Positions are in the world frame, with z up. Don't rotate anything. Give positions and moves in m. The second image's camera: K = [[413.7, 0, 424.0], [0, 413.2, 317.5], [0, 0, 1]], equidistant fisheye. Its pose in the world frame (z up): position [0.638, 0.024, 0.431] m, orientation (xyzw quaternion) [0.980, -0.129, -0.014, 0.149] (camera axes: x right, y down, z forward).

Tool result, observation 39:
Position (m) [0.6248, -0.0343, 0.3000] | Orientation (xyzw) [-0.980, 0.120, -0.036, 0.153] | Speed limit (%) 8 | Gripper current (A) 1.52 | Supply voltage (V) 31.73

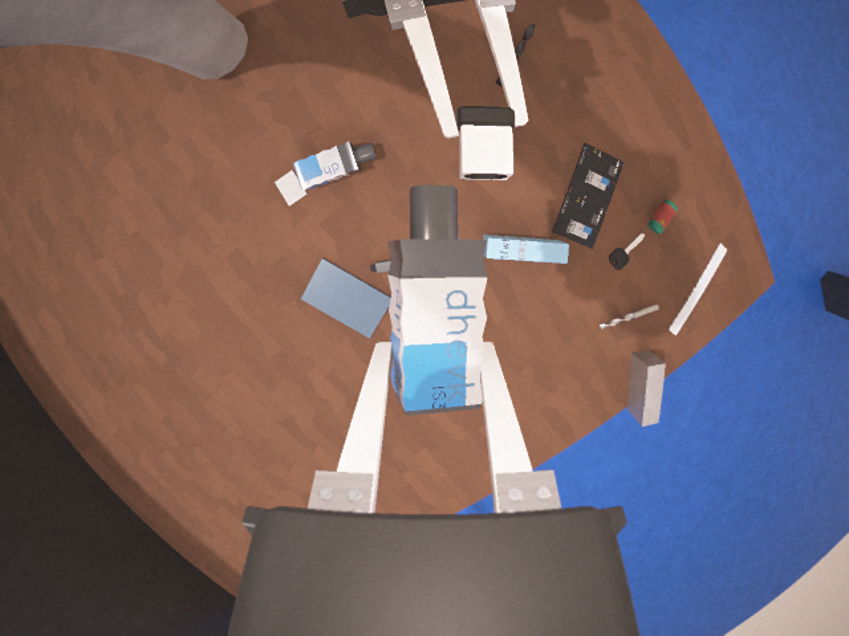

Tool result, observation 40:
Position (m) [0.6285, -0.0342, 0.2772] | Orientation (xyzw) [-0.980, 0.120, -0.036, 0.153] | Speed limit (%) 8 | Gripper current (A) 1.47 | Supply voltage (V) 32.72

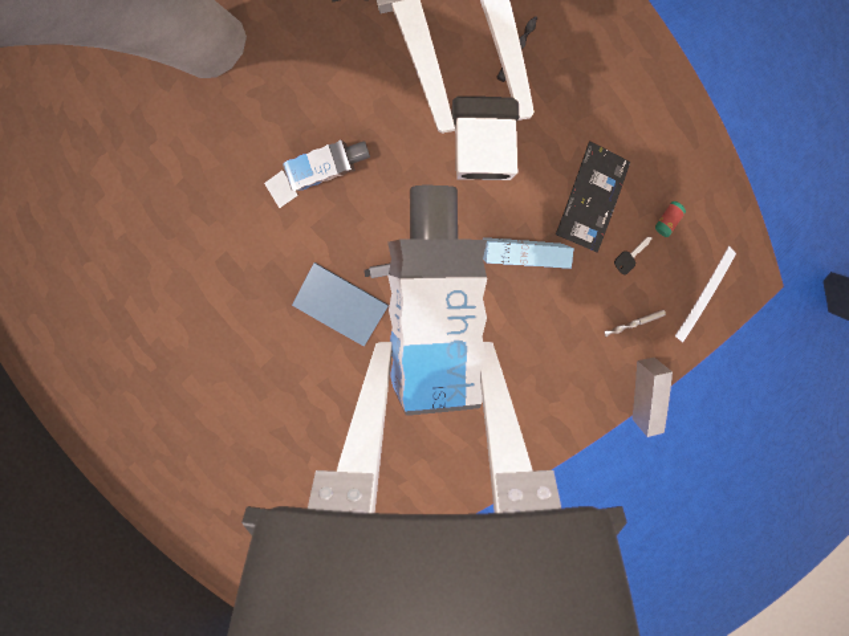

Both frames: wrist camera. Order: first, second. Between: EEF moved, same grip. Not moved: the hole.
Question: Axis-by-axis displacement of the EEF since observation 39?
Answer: [0.0037, 0.0001, -0.0228]
